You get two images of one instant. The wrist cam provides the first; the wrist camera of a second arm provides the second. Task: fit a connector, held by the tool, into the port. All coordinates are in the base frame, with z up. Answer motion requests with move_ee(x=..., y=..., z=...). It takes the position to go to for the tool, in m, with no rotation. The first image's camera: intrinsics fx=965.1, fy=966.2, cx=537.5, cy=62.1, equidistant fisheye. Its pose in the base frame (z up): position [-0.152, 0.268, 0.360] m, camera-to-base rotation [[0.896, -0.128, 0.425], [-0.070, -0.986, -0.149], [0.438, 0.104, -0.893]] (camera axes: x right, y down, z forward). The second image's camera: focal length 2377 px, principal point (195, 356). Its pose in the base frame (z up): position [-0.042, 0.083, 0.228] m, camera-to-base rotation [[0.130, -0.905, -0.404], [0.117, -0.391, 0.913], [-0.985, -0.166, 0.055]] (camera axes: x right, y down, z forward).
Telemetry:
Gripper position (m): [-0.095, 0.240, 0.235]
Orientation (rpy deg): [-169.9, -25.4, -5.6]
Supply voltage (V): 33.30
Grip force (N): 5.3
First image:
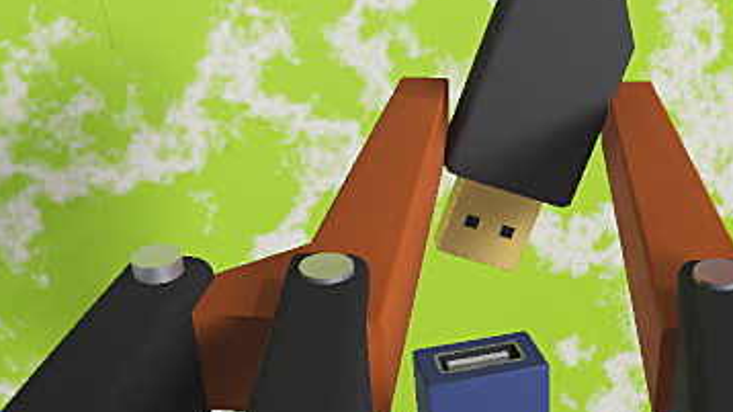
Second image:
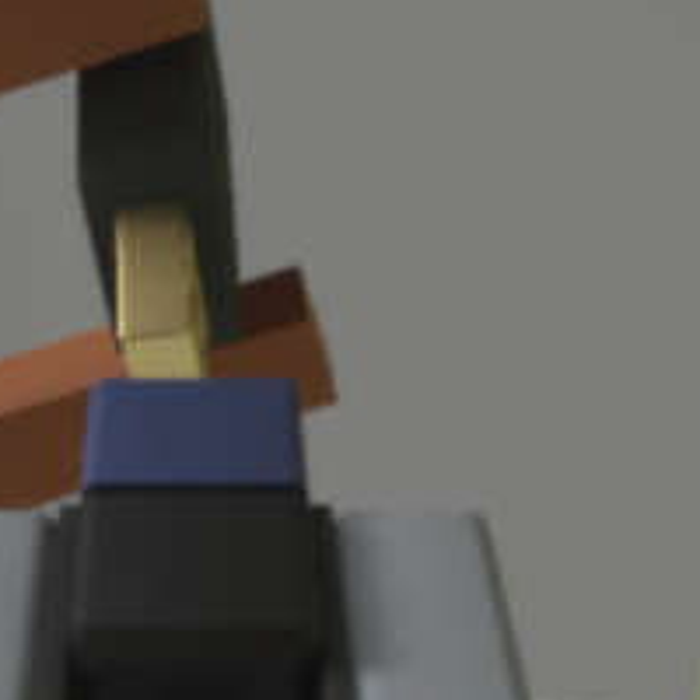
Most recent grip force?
5.3 N
